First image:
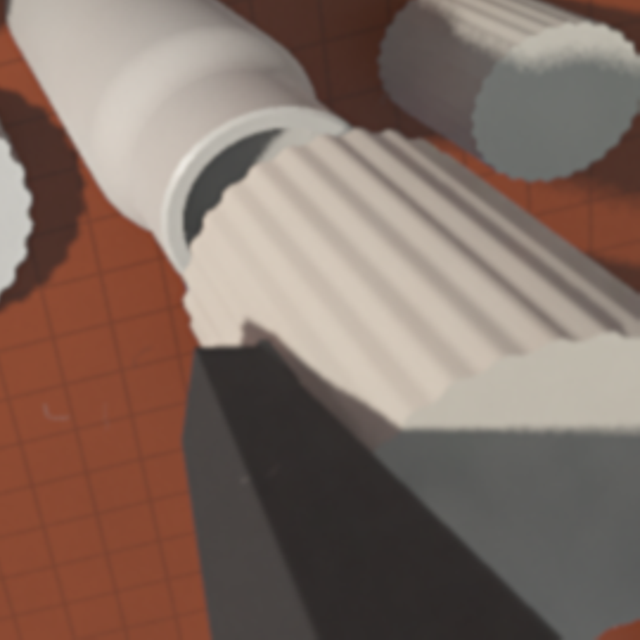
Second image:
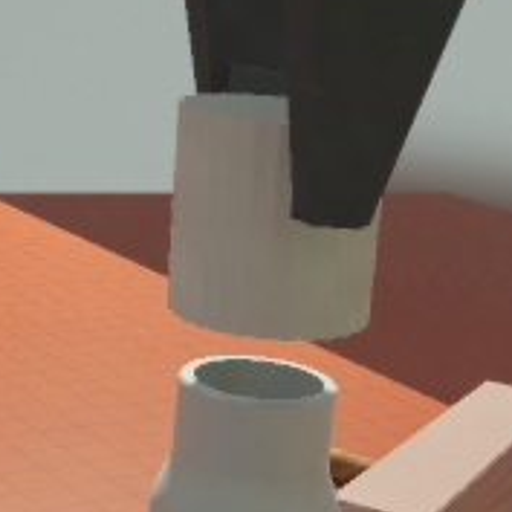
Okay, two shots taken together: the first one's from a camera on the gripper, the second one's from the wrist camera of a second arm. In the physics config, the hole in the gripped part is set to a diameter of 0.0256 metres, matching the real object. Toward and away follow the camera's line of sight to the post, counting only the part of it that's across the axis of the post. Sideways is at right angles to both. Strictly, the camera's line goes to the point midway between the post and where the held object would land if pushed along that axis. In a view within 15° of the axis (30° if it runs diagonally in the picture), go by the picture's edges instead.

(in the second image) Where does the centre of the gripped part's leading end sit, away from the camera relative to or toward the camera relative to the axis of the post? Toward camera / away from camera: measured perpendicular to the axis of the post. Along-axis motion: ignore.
toward
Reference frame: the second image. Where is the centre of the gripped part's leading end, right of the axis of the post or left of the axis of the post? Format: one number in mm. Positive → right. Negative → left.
+0.3
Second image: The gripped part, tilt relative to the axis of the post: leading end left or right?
right
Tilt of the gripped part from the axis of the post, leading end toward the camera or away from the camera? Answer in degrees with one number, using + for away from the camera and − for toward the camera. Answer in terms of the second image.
+1.2
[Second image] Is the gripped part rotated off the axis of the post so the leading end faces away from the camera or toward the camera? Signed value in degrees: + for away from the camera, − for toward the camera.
+1.2
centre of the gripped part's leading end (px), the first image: (333,266)
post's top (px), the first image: (272,211)
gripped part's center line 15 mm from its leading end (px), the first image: (423,367)
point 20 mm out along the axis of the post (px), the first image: (369,318)
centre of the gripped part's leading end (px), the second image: (268,311)
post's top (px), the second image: (259,378)
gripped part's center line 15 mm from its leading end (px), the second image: (276,212)
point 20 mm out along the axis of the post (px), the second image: (273,250)
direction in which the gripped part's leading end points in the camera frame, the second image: [-0.11, 0.94, 0.33]
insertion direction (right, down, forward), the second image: [-0.14, 0.94, 0.31]
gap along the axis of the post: 11.0 mm
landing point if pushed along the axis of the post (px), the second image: (261,381)
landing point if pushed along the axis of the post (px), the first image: (283,212)
